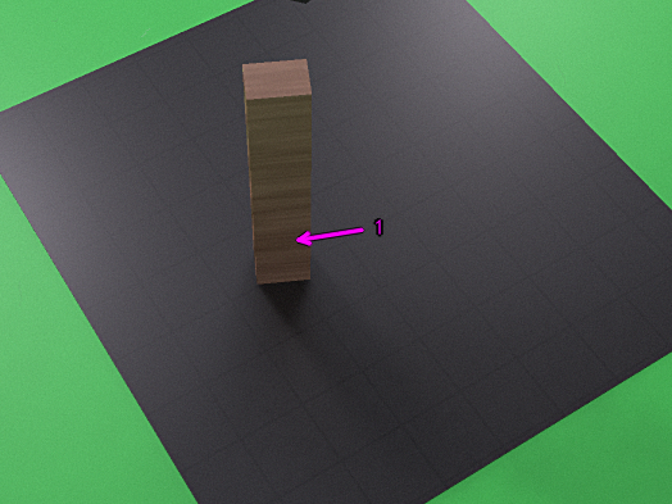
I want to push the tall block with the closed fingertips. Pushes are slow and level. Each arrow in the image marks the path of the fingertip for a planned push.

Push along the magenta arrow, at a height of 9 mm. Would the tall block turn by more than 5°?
Yes.
